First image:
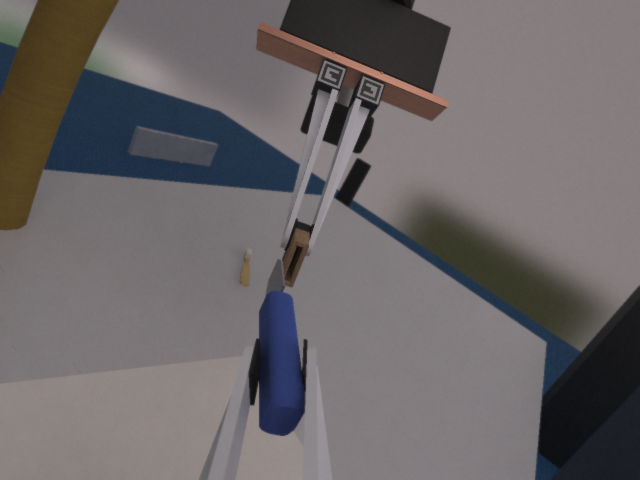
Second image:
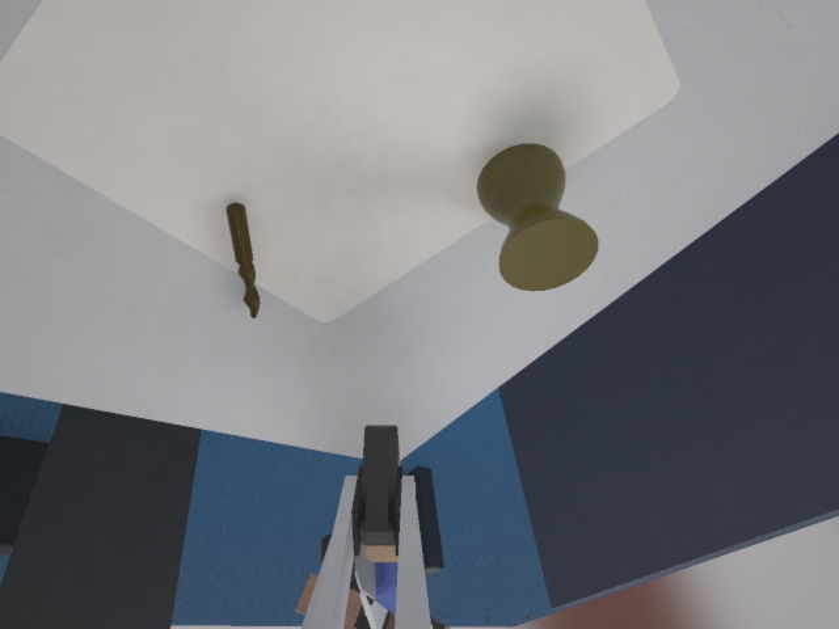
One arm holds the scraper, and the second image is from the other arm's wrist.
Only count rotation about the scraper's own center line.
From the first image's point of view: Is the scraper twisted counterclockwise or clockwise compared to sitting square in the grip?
Clockwise

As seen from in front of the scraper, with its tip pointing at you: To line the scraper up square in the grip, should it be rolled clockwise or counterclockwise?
Clockwise

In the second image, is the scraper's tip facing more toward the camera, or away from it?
Toward
